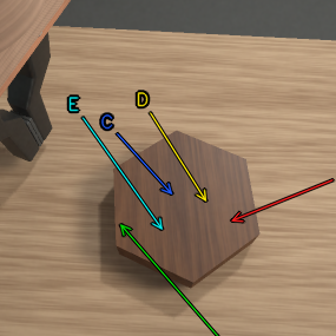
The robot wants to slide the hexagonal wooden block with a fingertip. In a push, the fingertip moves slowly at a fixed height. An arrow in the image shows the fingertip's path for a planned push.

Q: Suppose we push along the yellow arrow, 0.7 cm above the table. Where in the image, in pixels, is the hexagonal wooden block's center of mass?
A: (183, 206)

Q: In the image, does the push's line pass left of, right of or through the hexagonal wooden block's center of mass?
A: Right of it

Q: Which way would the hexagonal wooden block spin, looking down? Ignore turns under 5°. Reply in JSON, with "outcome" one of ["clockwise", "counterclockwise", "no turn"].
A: {"outcome": "clockwise"}
